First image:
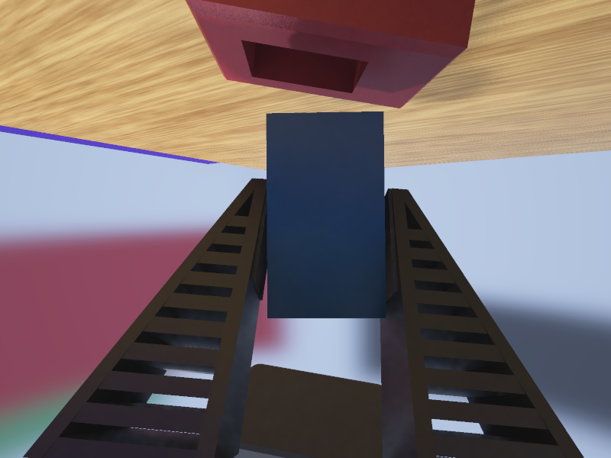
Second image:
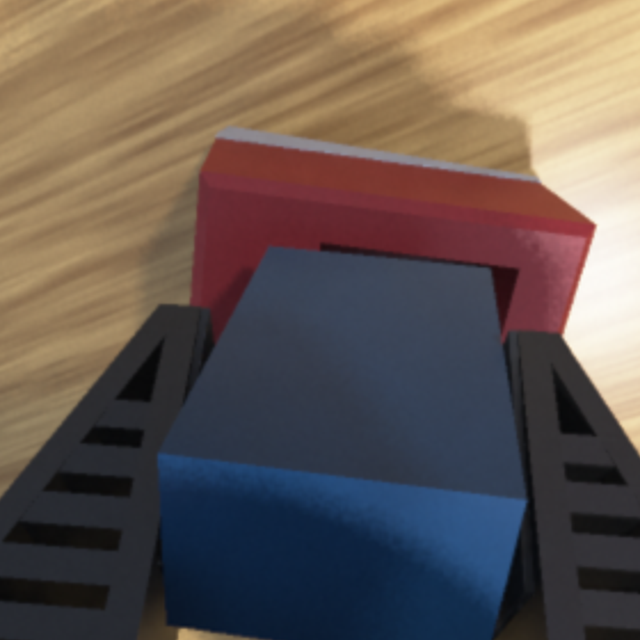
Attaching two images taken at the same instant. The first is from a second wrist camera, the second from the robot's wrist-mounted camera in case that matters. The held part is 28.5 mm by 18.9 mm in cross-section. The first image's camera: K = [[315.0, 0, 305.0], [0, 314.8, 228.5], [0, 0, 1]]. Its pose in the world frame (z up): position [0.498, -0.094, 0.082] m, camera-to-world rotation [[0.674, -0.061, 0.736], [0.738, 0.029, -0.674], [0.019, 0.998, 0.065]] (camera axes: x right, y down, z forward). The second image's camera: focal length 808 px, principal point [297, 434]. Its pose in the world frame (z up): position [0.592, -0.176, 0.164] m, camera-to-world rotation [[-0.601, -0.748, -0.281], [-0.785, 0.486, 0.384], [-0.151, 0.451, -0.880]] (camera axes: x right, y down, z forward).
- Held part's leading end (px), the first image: [323, 125]
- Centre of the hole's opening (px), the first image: [303, 70]
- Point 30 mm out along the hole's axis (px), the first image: [287, 185]
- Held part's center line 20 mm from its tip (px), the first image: [324, 198]
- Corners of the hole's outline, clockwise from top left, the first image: [241, 40], [368, 62], [352, 93], [251, 76]
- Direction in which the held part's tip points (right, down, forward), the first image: [-0.01, -1.00, 0.02]
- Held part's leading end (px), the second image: [370, 324]
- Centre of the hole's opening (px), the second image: [407, 319]
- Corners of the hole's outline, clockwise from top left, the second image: [320, 242], [520, 268], [487, 390], [301, 368]
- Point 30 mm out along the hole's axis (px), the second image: [440, 409]
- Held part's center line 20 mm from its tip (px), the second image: [358, 395]
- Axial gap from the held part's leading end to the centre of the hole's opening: 12.4 mm
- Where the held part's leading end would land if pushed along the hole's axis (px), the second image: [363, 294]
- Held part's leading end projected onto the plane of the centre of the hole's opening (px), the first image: [330, 79]
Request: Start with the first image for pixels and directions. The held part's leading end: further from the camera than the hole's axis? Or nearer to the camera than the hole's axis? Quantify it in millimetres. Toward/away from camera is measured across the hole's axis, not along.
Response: 3.2 mm further
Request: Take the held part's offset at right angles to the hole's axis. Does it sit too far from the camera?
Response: Yes.
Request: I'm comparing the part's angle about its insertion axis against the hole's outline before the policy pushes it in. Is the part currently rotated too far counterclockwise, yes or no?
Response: Yes.
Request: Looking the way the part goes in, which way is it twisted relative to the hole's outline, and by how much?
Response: Counterclockwise, 4°
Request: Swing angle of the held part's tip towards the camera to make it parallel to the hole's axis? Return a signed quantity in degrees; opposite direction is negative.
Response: 4
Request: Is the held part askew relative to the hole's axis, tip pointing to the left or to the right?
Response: Left
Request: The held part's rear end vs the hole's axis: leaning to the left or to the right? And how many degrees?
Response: 9° right
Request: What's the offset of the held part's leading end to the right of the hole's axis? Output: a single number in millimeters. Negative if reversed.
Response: 7.2
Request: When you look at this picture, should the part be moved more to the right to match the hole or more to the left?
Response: left
